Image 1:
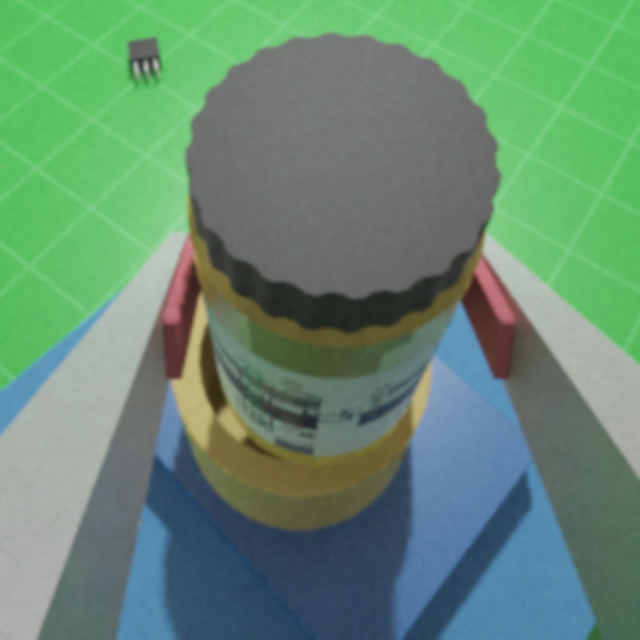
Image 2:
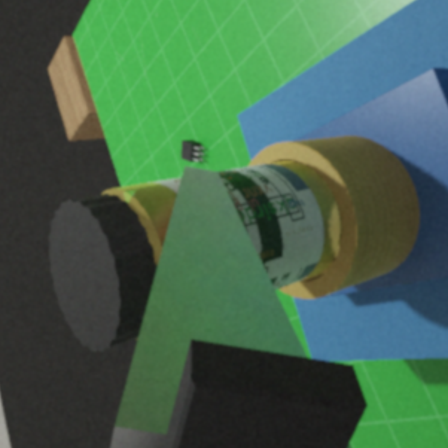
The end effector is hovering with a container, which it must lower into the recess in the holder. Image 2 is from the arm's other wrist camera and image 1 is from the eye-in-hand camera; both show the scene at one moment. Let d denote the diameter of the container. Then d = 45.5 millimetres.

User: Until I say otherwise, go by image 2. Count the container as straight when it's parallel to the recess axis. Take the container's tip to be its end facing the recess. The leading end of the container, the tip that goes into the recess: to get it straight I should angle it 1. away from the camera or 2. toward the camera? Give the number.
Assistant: 2

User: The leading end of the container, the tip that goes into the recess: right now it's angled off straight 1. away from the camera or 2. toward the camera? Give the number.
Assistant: 1

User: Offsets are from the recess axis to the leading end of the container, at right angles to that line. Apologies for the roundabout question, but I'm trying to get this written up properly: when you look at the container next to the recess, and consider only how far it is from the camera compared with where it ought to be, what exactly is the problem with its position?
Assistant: It's too close to the camera

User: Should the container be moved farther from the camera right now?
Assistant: Yes

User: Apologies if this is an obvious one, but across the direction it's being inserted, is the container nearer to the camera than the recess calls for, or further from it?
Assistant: nearer
